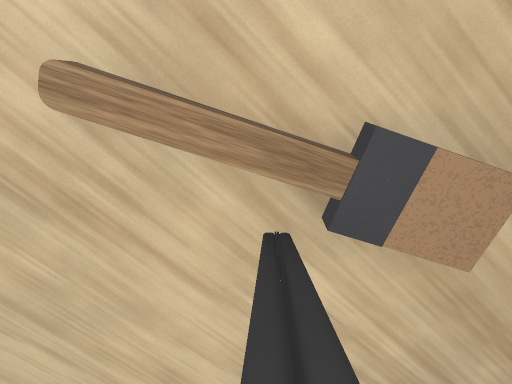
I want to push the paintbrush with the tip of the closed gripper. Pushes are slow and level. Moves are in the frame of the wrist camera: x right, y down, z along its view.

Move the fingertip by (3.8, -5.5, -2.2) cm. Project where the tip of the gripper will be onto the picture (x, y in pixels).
(378, 109)

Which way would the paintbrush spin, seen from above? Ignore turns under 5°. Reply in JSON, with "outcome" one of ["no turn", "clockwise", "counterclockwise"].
{"outcome": "clockwise"}

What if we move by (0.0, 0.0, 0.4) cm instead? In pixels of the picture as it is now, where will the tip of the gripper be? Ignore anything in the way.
(275, 240)

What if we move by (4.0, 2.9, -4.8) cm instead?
(422, 368)
